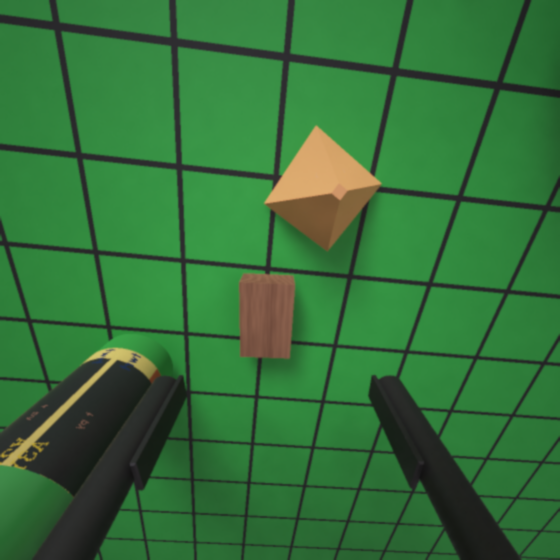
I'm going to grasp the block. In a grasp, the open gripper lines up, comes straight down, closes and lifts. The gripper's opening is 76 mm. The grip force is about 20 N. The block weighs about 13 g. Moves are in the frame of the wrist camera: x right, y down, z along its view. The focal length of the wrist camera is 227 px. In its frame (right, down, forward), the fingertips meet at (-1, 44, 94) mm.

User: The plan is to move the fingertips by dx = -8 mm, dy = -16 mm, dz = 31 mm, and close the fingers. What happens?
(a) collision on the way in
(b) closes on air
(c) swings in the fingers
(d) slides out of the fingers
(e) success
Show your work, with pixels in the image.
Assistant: Open fingertips: (195, 330) and (333, 330)
Their height above the table: 18 mm
Way in: clear.
Between the pads: nothing. They close 2 mm short of it.
Answer: b

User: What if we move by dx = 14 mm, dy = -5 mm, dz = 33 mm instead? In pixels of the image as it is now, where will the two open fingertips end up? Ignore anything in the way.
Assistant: (235, 349) and (371, 349)

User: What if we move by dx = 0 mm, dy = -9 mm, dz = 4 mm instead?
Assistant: (189, 360) and (365, 360)

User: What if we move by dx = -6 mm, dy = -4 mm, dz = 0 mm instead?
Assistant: (171, 375) and (355, 375)

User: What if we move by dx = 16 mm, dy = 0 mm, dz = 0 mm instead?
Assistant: (223, 386) and (406, 386)
